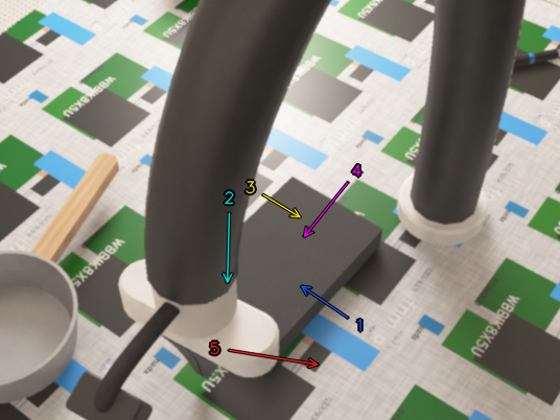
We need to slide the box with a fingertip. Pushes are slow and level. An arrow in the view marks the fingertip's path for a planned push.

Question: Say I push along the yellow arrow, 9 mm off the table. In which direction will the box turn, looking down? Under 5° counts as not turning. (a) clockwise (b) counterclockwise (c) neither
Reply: a
